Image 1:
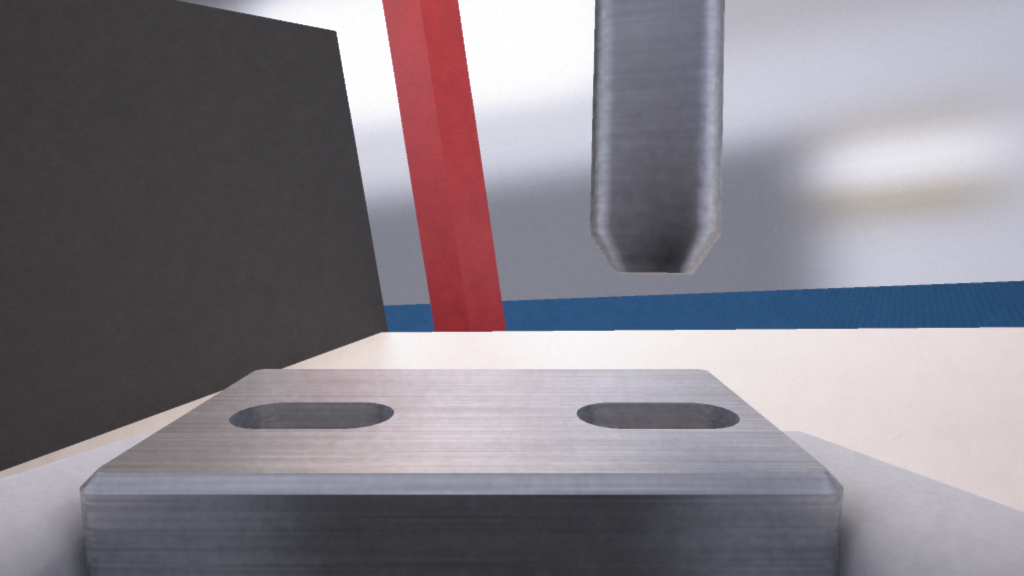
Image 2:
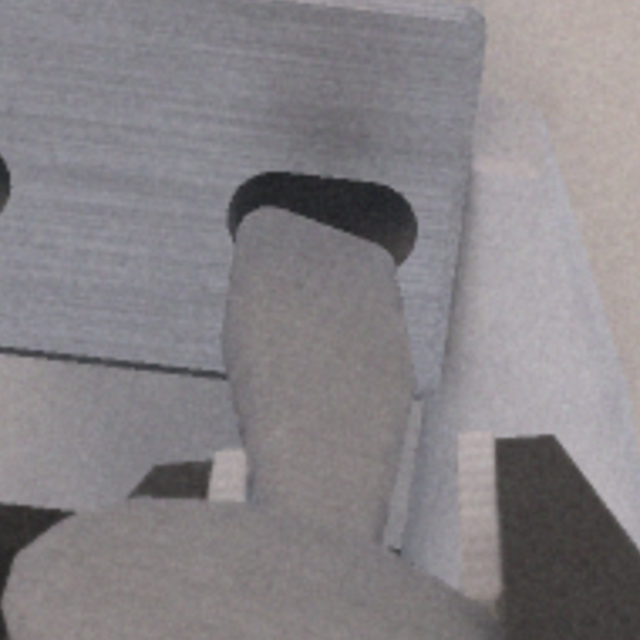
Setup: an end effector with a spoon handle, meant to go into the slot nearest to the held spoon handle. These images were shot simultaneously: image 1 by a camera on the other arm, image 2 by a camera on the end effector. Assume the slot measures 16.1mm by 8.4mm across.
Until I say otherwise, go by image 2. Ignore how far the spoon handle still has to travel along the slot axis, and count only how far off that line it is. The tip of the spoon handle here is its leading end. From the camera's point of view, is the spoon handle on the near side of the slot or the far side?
The near side.
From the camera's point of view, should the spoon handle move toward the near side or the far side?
Toward the far side.
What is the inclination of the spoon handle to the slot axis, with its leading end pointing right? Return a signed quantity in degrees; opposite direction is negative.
-1
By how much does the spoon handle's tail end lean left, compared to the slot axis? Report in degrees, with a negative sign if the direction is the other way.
-1
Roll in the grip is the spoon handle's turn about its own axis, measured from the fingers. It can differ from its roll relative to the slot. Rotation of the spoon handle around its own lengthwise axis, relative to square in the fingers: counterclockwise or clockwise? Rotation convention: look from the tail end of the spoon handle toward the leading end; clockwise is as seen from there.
Clockwise
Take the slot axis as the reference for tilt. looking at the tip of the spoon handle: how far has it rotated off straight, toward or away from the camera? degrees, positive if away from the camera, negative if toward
+9°
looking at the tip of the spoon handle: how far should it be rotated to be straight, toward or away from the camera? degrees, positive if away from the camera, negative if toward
-9°
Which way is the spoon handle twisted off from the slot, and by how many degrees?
Clockwise, 14°
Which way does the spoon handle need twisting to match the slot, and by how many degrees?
Counterclockwise, 14°
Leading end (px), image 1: [653, 273]
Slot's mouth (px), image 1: [657, 414]
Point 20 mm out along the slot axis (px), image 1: [662, 214]
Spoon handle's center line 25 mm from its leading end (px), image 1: [657, 30]
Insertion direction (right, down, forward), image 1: [0.00, 0.99, 0.12]
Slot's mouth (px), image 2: [322, 224]
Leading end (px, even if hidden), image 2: [316, 248]
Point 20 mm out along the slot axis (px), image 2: [312, 305]
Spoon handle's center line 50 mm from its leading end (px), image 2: [318, 396]
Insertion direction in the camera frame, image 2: [0.04, -0.38, 0.92]
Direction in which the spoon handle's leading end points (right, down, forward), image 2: [0.00, -0.24, 0.97]
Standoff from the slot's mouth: 0.0140 m
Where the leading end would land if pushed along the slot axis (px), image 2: [322, 195]
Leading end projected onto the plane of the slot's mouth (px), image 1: [649, 407]
